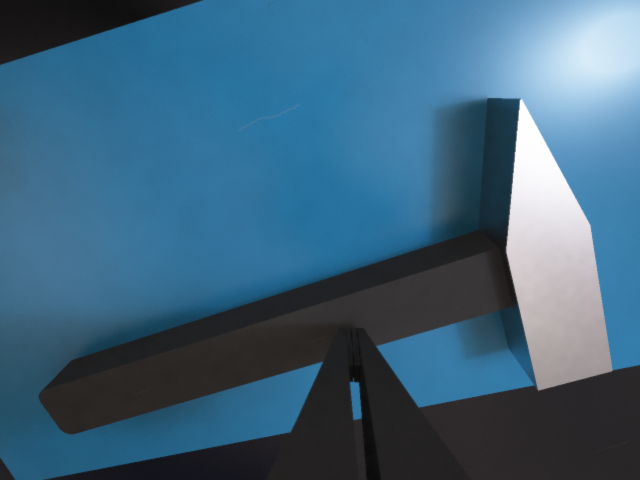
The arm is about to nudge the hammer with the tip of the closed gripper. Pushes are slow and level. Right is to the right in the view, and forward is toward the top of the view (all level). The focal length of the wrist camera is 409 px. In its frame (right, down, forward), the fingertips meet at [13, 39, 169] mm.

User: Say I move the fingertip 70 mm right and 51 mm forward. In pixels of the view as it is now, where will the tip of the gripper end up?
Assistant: [545, 218]

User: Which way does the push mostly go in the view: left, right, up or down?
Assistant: right

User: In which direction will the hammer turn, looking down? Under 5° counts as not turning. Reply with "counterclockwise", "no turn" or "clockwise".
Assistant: clockwise

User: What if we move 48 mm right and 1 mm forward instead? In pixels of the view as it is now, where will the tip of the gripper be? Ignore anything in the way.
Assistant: [468, 334]

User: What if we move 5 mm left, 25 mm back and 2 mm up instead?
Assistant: [337, 388]

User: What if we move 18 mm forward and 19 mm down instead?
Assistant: [349, 276]
